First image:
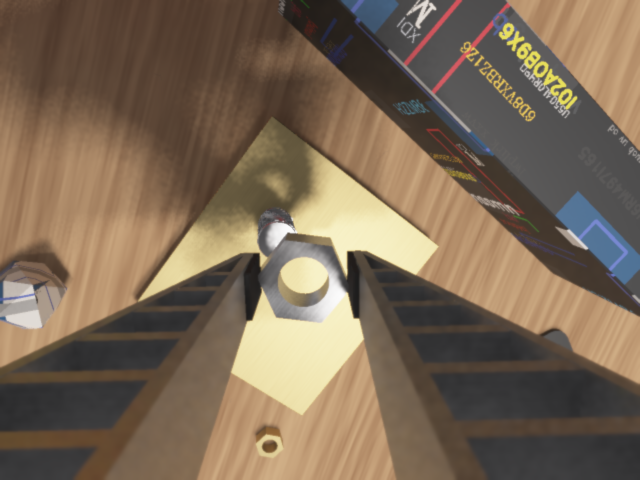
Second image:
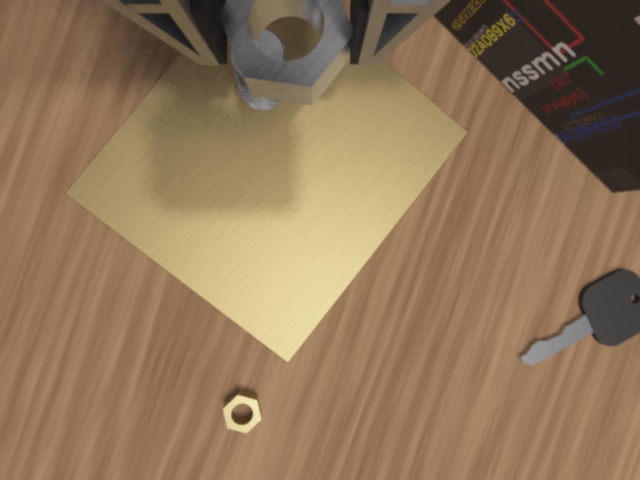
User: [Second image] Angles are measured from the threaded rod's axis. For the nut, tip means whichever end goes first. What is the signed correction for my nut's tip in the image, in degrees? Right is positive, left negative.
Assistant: -6°
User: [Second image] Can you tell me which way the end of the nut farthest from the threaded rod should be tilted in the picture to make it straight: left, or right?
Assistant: Right
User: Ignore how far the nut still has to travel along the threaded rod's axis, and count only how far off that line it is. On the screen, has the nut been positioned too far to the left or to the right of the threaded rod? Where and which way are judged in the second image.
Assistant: It has been positioned too far to the right.
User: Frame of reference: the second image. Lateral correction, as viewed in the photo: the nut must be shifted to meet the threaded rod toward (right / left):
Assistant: Left
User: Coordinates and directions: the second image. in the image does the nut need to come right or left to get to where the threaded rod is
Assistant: left
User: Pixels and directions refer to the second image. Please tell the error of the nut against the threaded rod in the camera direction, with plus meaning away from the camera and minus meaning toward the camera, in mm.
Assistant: -6.1 mm
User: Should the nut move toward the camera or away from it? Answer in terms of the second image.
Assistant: away
